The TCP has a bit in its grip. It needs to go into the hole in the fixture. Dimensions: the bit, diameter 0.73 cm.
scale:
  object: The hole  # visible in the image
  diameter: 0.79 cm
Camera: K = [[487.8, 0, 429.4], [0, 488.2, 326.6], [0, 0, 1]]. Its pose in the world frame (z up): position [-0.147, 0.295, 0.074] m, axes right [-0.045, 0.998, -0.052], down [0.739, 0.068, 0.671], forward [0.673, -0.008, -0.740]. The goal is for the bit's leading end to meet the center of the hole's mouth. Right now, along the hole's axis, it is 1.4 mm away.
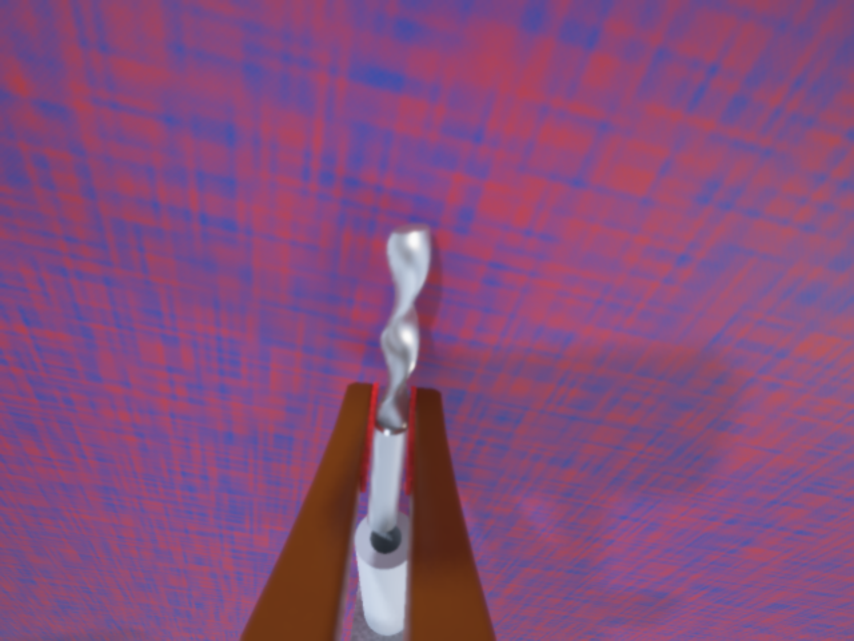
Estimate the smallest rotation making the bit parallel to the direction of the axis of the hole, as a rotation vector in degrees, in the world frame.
[0, 9, 4]

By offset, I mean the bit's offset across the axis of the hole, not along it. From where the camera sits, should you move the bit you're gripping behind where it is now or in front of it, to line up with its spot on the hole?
In front

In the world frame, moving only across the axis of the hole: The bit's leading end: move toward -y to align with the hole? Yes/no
no

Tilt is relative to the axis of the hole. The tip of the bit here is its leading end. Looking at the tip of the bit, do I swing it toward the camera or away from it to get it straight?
Away

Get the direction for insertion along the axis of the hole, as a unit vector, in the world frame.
[1.00, 0.00, 0.00]

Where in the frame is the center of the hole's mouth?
(385, 537)

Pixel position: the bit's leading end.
(381, 521)

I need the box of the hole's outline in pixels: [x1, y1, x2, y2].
[369, 522, 401, 553]

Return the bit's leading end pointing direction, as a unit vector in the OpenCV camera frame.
[-0.12, 0.83, 0.55]

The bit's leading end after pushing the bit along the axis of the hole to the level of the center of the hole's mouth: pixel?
(381, 524)
